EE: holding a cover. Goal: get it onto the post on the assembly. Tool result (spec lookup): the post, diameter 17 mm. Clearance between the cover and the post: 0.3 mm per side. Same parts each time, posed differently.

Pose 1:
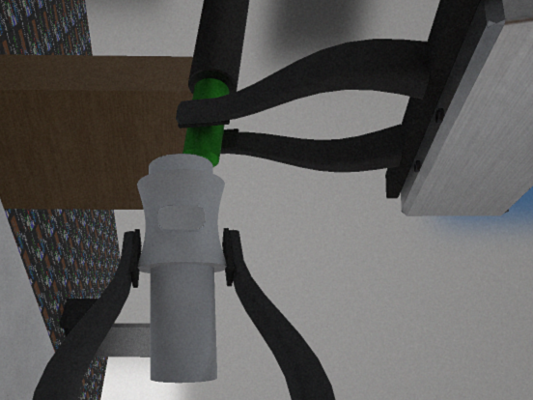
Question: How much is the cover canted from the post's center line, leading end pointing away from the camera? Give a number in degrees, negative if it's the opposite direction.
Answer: -6
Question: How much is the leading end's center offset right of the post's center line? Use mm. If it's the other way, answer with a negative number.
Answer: -8
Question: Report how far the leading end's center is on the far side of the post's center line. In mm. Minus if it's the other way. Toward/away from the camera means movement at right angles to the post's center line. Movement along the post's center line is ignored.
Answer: -9
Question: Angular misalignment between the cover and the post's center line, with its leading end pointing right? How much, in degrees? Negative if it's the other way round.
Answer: -10
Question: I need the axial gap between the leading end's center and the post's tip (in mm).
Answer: 9 mm

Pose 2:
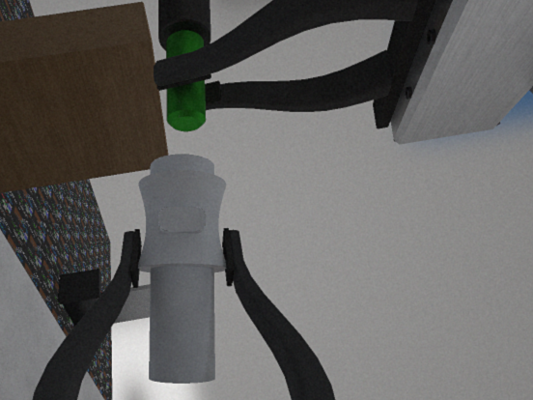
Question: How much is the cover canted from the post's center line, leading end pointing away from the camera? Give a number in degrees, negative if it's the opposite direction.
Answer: -1
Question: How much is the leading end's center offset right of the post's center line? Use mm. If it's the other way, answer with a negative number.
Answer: -2
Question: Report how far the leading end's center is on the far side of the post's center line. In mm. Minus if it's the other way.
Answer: 0
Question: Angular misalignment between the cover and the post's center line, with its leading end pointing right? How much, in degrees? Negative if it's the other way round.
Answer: 1
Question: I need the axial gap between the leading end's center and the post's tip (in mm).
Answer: 20 mm

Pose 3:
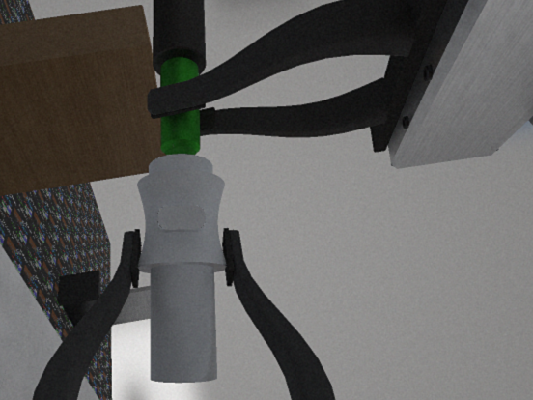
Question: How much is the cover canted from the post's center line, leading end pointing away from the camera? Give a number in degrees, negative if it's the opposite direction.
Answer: 0
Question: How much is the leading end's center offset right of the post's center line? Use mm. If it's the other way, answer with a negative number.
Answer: 0
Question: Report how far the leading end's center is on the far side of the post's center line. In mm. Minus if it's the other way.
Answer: 0
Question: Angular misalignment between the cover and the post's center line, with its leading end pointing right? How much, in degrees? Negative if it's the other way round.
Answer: 0
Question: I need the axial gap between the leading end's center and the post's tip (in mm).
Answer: 7 mm

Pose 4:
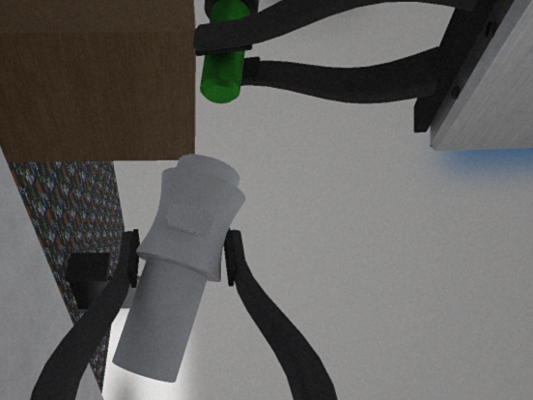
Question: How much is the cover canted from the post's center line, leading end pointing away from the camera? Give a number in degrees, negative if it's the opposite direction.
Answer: 0
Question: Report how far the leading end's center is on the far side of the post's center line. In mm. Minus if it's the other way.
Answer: 7
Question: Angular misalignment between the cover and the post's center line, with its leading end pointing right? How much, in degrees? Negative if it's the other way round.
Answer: 10
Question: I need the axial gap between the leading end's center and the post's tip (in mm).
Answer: 31 mm

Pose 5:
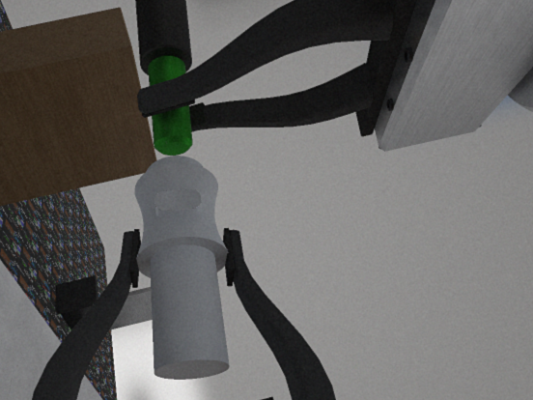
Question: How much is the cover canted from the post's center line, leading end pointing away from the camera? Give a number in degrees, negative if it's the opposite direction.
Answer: 19
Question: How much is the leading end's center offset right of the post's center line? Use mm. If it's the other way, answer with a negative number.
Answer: 0
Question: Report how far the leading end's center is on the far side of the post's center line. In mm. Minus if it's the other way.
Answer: 7
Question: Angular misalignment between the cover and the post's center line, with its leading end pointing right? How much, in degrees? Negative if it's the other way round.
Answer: 0
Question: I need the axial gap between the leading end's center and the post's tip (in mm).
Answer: 10 mm

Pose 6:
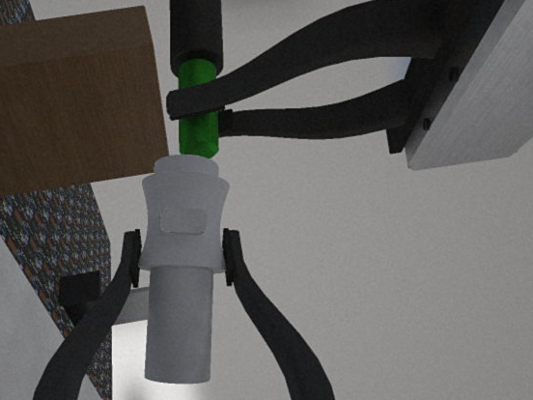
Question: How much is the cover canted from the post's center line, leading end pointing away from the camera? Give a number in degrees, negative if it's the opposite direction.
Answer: -3
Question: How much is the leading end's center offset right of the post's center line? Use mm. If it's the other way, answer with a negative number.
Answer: -5
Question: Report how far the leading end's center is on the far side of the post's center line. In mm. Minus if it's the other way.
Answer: -1
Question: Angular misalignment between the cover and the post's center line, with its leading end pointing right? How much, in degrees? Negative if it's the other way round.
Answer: 3
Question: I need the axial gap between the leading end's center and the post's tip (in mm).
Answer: 6 mm

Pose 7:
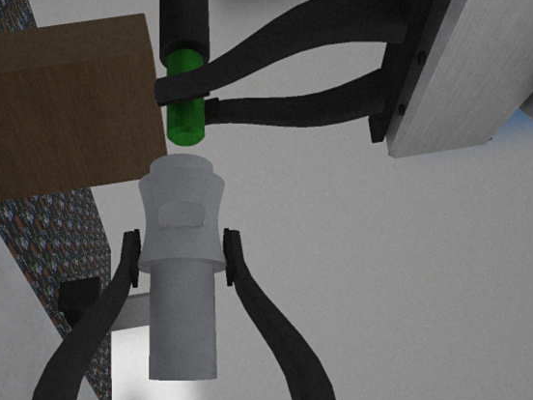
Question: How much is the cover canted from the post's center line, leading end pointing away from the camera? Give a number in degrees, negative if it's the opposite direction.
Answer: 2
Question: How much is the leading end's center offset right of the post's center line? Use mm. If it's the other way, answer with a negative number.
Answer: -2
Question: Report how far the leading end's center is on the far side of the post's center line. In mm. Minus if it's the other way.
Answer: -3
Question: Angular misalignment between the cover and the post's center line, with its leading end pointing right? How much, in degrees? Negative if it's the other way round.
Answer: 0
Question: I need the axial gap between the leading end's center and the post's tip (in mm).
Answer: 15 mm

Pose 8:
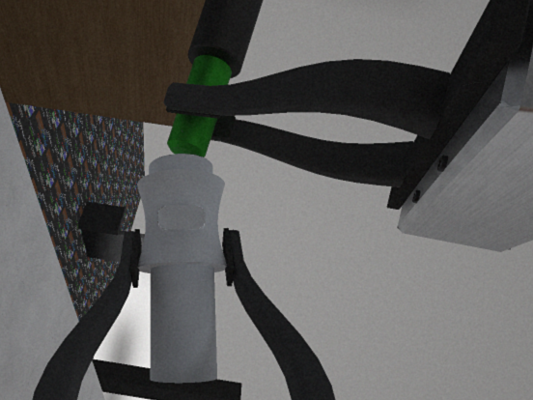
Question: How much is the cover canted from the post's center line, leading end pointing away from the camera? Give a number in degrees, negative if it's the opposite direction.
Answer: 8
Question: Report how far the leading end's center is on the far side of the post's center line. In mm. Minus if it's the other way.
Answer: 2
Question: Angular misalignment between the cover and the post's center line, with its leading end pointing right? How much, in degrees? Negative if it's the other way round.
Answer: -17
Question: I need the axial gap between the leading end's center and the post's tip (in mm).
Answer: 5 mm
